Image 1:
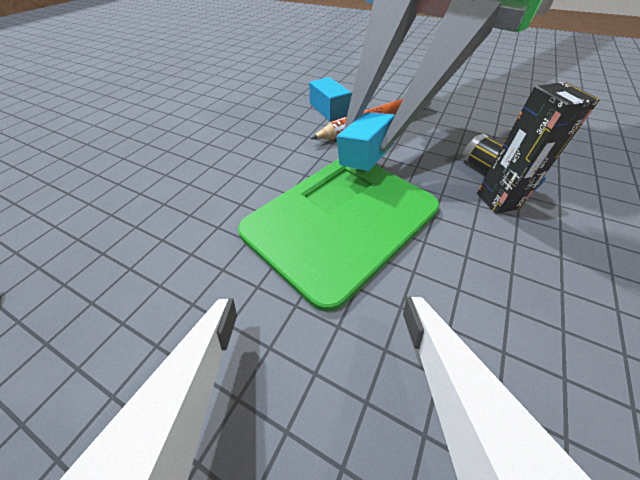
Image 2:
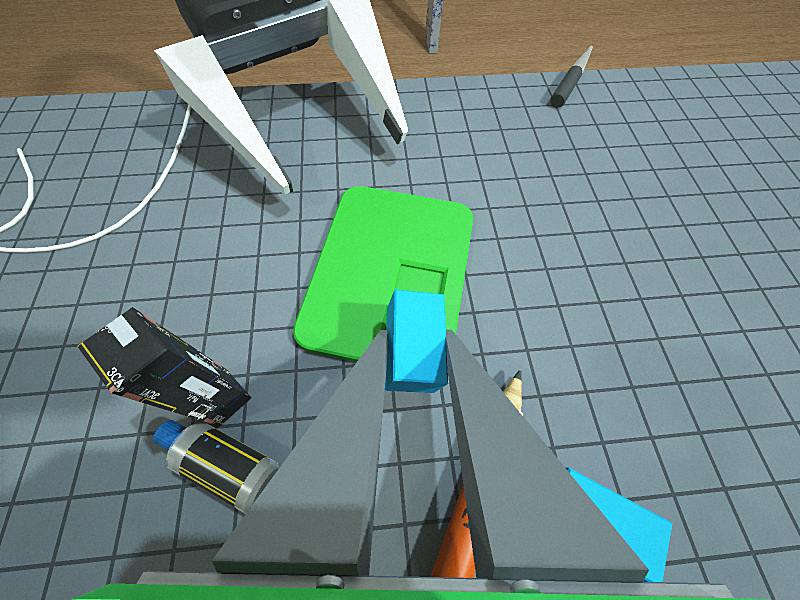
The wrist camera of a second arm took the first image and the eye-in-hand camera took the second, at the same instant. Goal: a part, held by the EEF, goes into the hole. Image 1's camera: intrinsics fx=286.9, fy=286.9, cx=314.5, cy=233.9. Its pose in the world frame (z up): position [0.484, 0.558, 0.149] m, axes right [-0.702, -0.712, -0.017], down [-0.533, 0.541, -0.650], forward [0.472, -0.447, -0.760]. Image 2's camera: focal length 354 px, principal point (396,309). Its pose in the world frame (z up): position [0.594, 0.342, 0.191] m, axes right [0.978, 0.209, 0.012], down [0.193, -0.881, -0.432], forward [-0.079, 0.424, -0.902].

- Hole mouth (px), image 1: (338,187)
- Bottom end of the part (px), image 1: (367,155)
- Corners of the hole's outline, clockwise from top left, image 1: (303,193), (345,166), (372,181), (331,212)
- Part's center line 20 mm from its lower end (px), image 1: (366,129)
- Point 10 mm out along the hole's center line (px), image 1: (339,176)
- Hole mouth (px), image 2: (415,298)
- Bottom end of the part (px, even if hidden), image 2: (409,349)
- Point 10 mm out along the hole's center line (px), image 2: (416,290)
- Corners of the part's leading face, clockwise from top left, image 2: (388,310), (429,314), (431,391), (385,389)
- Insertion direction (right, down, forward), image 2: [-0.01, 0.43, 0.90]
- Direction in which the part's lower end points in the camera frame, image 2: [-0.19, 0.40, 0.90]
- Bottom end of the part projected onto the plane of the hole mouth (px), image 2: (408,355)
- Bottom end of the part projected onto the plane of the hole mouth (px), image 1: (365,165)

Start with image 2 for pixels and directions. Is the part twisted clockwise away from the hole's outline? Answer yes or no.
No

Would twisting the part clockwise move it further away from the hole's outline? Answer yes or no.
No

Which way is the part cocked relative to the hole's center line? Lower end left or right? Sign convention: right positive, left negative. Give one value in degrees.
-10

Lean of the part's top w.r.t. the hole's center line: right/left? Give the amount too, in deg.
Right, 10°

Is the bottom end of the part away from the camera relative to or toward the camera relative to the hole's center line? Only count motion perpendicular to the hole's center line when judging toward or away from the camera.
Toward

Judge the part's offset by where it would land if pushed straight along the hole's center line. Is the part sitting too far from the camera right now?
No

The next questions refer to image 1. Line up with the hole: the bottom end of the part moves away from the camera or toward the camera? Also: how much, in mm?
Toward, 28.6 mm

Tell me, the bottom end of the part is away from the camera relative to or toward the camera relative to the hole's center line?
Away
